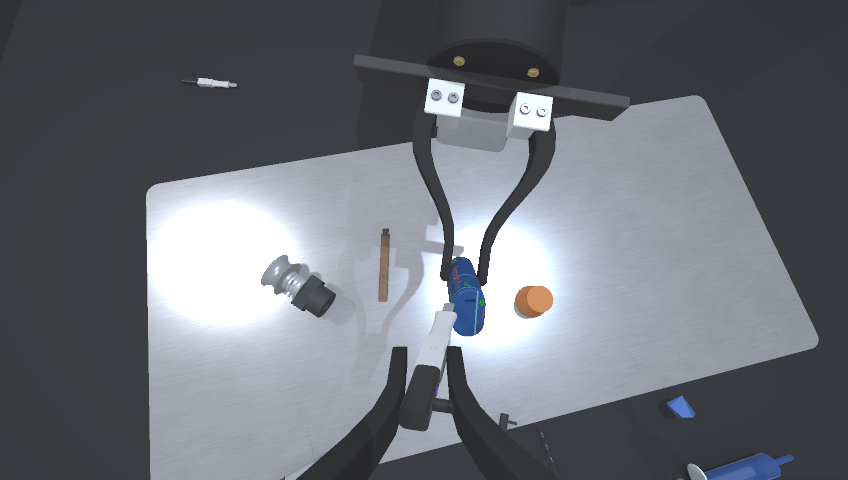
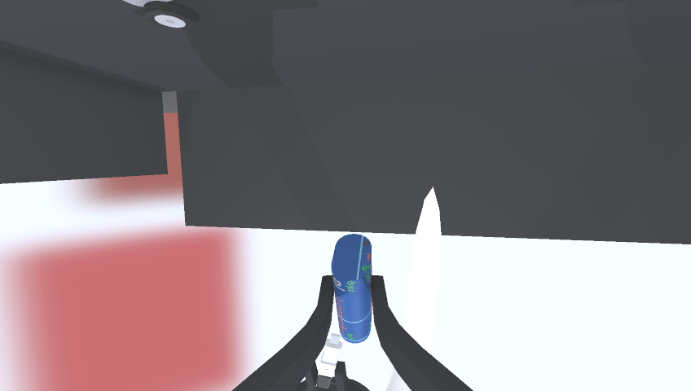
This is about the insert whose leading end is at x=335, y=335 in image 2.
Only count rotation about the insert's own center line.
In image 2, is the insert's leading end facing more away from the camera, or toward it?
Toward

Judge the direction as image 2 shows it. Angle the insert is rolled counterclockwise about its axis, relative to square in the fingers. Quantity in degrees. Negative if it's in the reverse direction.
0
